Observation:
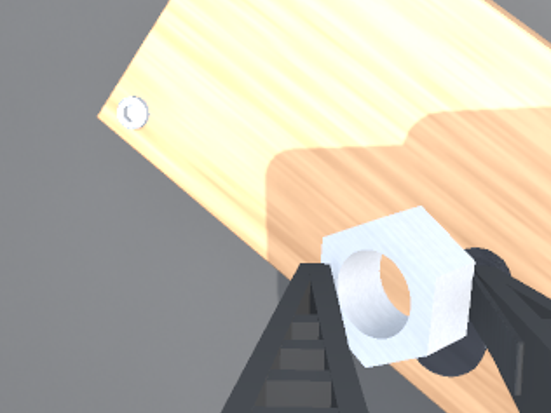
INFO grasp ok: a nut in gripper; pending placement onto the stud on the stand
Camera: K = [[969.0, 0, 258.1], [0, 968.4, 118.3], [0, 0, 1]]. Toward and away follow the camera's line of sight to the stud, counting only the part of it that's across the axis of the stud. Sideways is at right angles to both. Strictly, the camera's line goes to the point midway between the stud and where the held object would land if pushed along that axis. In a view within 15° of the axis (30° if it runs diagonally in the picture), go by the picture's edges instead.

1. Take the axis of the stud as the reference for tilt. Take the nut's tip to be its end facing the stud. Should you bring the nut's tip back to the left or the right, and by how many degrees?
The left, 19°
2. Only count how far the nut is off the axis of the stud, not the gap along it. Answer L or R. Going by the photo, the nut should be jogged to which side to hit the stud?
R
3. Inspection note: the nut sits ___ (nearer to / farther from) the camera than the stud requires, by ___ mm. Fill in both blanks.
Nearer to, 6.2 mm
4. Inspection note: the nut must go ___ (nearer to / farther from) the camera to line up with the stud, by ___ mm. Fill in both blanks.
Farther from, 6.2 mm
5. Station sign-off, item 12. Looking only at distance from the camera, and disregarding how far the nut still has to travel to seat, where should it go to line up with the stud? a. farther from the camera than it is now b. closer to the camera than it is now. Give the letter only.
a
